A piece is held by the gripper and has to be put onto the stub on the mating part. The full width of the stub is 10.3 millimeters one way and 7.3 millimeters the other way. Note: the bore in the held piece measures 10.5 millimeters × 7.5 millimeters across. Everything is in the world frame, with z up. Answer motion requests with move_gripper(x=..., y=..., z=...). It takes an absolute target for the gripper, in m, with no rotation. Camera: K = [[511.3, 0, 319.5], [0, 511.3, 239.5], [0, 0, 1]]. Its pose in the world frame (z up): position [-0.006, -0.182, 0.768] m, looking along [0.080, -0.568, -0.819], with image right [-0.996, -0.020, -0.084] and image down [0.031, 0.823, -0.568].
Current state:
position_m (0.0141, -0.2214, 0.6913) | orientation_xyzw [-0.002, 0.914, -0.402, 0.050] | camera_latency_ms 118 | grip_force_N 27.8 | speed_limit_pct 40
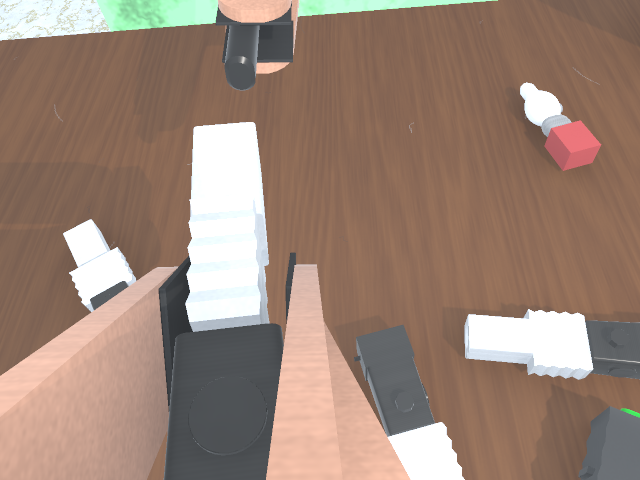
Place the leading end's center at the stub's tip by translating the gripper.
move_gripper(x=0.0158, y=-0.2506, z=0.6878)
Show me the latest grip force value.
27.8 N
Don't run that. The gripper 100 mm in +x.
move_gripper(x=0.1141, y=-0.2214, z=0.6913)
